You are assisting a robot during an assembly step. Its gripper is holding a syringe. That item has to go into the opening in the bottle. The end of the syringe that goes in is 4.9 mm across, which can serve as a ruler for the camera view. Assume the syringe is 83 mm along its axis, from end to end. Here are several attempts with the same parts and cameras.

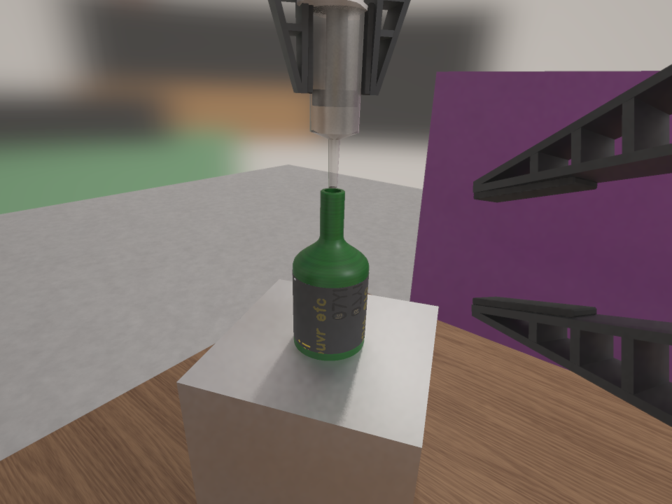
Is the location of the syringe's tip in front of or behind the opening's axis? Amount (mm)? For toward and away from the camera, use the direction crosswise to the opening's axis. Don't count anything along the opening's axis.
0.0 mm
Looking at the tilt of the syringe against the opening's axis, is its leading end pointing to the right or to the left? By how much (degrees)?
0 degrees
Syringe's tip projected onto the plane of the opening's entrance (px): [332, 190]

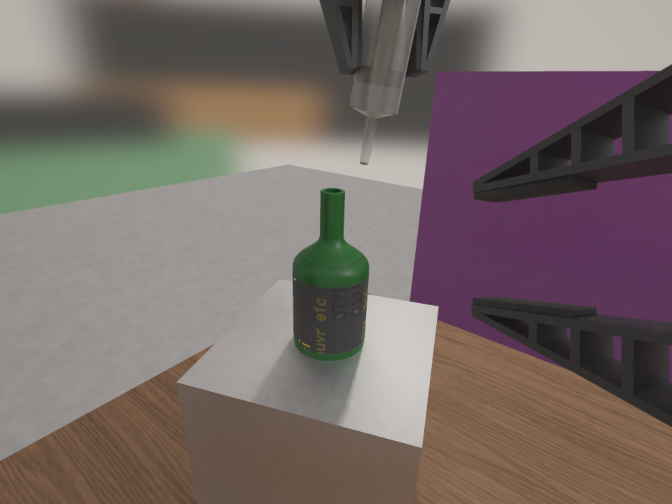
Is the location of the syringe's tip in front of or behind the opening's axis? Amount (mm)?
9.8 mm behind
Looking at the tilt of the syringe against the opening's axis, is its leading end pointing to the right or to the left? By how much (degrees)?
7 degrees left
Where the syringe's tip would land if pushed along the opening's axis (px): [362, 186]
